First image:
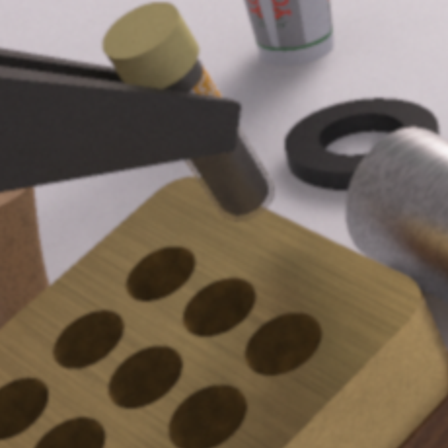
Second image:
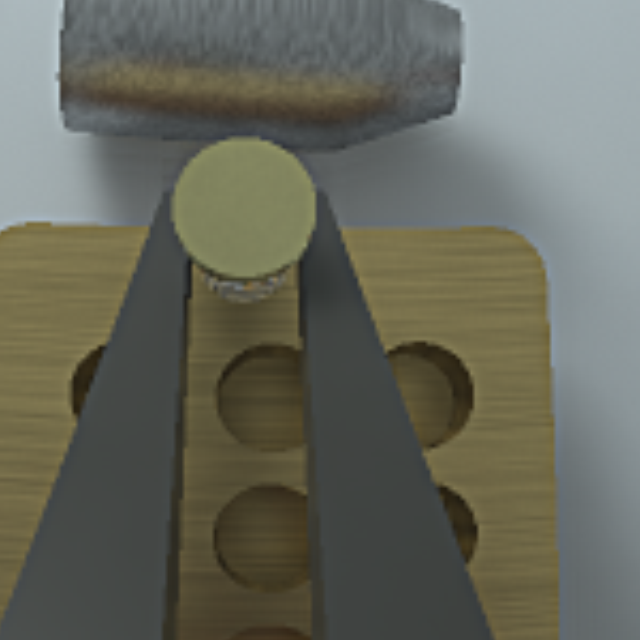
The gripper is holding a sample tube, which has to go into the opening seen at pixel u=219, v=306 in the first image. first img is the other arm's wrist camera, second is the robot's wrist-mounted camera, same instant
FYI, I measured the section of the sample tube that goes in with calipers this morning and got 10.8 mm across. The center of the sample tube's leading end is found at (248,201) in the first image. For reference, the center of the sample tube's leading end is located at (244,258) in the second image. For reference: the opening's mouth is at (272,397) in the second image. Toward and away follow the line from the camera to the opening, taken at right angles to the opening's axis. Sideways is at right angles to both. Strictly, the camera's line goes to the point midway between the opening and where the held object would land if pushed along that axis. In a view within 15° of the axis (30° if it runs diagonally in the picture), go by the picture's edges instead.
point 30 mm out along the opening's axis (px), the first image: (137,179)
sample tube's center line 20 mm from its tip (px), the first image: (194,115)
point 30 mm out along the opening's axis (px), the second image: (279,379)
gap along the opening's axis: 9.6 mm
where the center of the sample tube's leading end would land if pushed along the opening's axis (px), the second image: (244,271)
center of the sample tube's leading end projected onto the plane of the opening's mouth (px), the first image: (270,240)

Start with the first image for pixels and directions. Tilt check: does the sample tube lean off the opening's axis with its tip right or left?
right

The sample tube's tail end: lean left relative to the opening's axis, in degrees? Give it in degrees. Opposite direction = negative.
2

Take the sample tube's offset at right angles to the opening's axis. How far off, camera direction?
9.1 mm too far from the camera.
